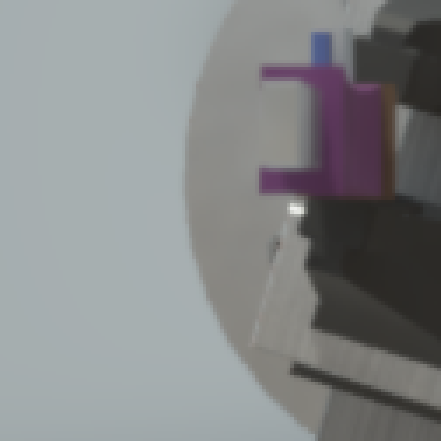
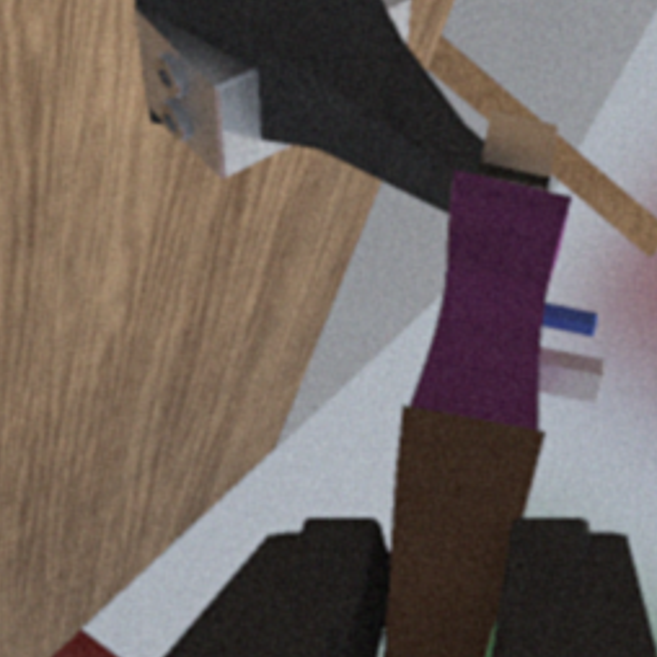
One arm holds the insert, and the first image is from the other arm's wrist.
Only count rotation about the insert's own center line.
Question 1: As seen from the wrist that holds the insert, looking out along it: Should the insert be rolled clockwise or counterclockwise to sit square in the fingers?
counterclockwise

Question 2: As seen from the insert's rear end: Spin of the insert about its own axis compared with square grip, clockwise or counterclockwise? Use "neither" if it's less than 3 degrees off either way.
clockwise

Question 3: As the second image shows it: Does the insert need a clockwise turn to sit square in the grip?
no
